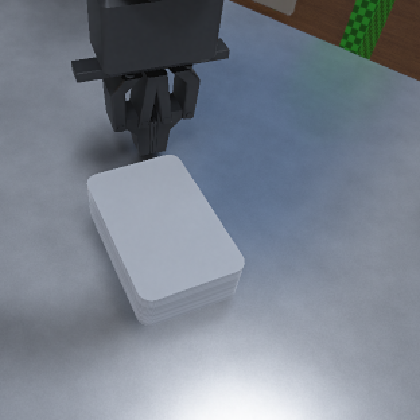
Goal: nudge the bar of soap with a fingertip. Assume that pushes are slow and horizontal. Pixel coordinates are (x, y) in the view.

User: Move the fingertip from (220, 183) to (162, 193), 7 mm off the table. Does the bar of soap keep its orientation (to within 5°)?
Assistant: No

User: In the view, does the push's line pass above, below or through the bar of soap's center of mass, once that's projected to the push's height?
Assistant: Above it

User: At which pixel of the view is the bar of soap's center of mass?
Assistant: (160, 234)
